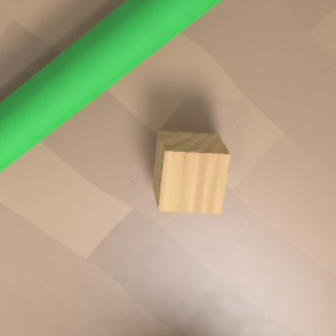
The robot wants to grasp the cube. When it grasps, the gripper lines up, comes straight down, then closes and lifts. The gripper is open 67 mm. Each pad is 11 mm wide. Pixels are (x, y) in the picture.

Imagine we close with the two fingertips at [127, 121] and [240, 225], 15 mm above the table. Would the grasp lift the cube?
Yes
